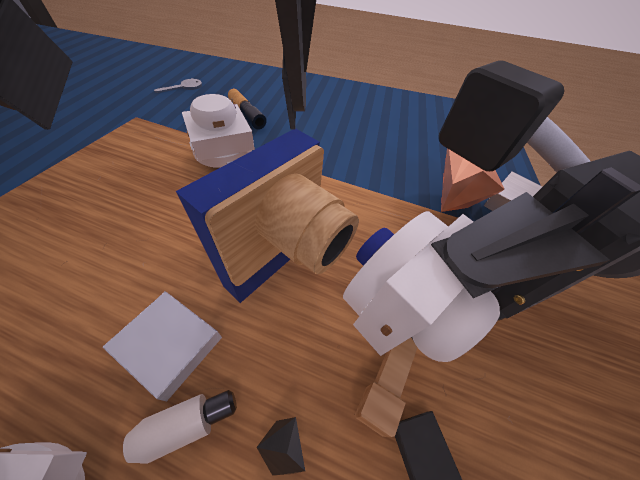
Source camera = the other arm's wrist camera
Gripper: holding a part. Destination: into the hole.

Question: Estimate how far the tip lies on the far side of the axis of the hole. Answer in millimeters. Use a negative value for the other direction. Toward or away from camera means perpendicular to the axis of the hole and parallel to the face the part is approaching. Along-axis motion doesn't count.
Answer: 3.4
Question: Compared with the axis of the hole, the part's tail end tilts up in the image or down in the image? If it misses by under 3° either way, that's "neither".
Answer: Down
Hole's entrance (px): (337, 245)
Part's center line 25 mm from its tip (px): (411, 281)
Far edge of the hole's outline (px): (343, 248)
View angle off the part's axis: 77°
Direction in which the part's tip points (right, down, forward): [-0.65, -0.67, 0.36]
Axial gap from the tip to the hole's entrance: 11.7 mm
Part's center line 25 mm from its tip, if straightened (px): (417, 274)
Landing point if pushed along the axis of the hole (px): (351, 229)
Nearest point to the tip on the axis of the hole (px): (357, 259)
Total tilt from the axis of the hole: 9°
